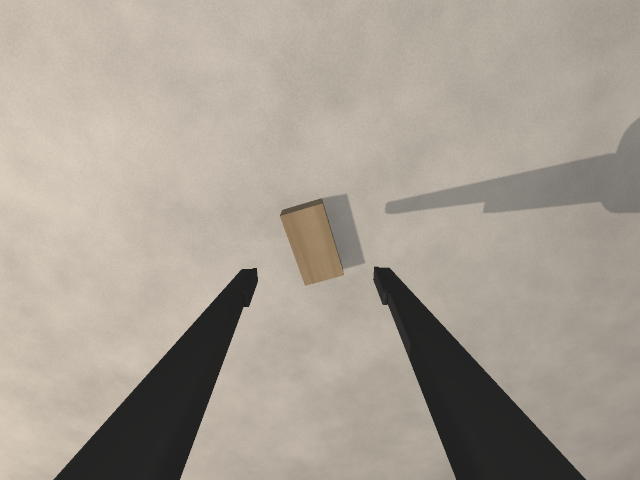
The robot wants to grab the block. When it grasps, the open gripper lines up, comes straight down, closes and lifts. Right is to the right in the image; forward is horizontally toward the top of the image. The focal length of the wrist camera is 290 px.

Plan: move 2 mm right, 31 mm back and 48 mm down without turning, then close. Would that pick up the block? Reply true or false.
false
